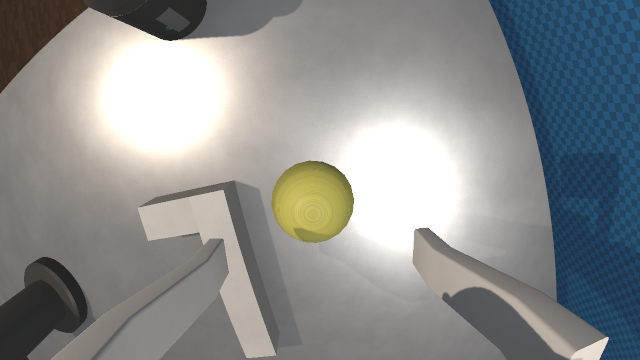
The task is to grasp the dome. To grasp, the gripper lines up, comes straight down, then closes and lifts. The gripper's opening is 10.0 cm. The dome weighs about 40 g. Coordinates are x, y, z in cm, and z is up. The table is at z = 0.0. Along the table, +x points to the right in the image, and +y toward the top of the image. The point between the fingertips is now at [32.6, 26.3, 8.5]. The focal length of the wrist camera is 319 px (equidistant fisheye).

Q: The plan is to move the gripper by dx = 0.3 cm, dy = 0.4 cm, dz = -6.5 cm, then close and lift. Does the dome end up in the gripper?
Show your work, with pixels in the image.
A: Open fingertips: [252, 212] and [391, 205]
Their height above the table: 2.0 cm
Way in: clear.
The fingers overlap it by 1.1 cm from their tips.
They meet a corner or a slope.
That's too steep for friction to hold.
Answer: No
